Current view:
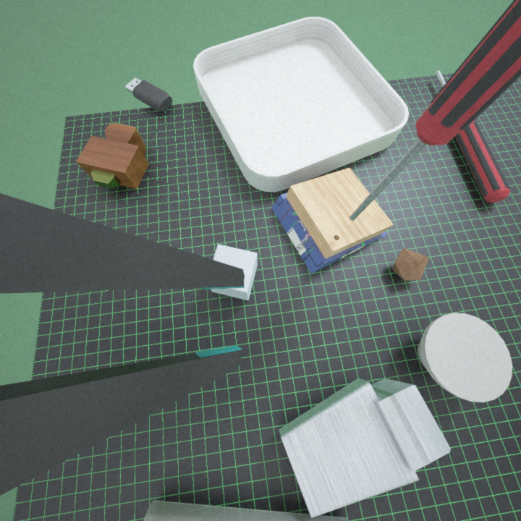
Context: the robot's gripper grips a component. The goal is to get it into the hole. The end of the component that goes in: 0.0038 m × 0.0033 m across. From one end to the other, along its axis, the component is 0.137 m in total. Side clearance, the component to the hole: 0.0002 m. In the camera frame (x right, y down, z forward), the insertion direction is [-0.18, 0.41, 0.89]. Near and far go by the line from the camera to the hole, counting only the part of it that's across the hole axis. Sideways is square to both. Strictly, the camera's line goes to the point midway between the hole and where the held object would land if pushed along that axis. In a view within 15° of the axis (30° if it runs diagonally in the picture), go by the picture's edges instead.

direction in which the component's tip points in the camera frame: [-0.18, 0.41, 0.89]
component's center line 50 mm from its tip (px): (411, 154)
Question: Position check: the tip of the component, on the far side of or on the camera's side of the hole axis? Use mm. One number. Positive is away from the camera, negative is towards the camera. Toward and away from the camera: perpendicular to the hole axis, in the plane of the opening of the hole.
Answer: 4
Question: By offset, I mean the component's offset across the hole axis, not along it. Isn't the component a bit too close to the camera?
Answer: No
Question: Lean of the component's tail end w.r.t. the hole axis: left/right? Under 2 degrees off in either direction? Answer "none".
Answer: none
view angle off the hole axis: 40 degrees
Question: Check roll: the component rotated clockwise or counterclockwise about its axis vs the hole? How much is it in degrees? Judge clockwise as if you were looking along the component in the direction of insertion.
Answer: Unclear from this view: somewhere between 25 degrees clockwise and 27 degrees counterclockwise. A closer look or another angle would help.
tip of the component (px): (351, 218)
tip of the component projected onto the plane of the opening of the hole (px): (338, 232)
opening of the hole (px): (336, 237)
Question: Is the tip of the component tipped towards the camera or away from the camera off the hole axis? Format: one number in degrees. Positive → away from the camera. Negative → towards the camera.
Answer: 0
